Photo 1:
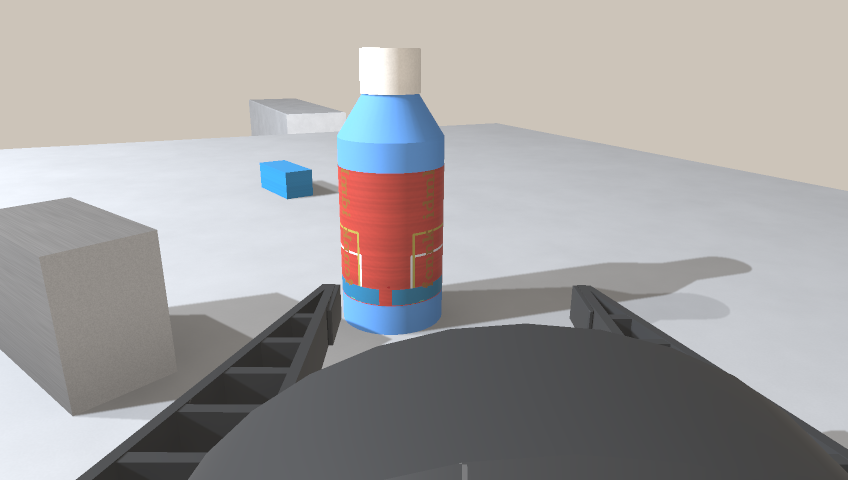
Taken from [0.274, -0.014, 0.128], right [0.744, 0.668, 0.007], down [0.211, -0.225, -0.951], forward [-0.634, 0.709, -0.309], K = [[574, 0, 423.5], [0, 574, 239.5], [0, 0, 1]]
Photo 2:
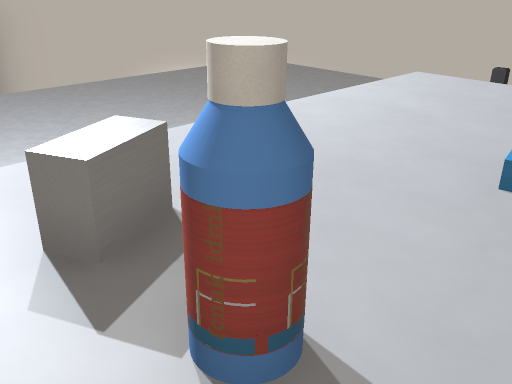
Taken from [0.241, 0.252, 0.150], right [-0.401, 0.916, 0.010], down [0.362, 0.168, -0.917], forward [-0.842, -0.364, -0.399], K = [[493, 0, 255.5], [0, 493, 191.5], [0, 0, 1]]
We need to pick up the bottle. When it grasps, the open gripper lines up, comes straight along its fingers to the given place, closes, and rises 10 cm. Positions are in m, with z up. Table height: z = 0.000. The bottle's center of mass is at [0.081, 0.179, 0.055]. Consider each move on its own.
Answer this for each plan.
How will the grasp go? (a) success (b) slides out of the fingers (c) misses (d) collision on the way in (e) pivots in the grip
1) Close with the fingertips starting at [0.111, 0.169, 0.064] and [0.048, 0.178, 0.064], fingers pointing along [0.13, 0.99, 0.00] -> d
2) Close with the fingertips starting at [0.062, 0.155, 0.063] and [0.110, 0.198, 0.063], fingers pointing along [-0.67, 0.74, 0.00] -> a
